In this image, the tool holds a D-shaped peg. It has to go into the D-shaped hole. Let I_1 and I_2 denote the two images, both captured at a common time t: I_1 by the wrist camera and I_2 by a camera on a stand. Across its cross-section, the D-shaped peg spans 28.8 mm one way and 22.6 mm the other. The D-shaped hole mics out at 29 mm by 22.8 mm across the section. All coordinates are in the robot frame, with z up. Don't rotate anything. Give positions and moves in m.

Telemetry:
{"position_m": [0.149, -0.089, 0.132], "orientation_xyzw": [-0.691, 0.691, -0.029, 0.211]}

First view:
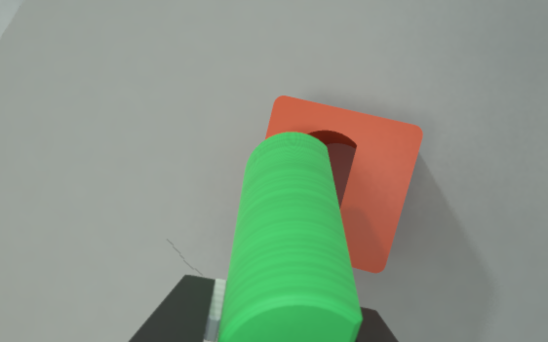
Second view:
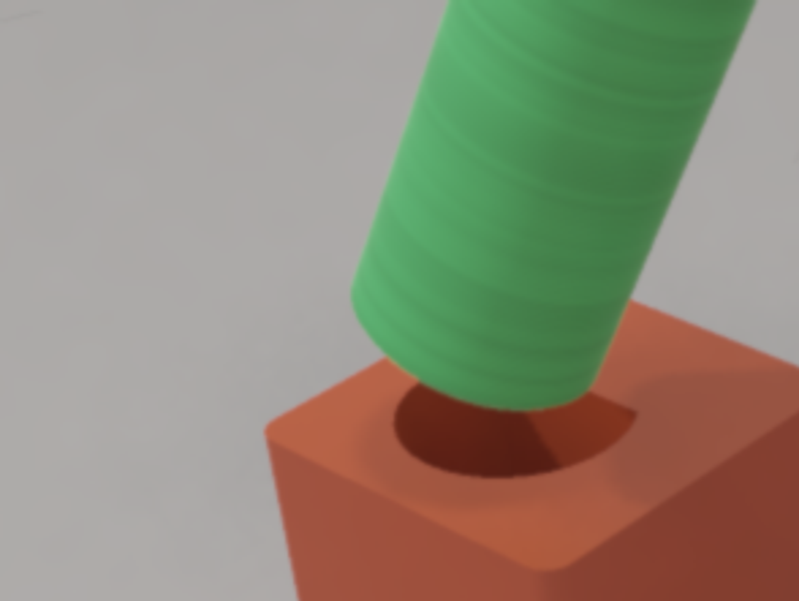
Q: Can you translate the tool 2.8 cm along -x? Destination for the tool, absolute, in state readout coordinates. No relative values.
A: [0.121, -0.089, 0.132]
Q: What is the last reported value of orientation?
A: [-0.691, 0.691, -0.029, 0.211]
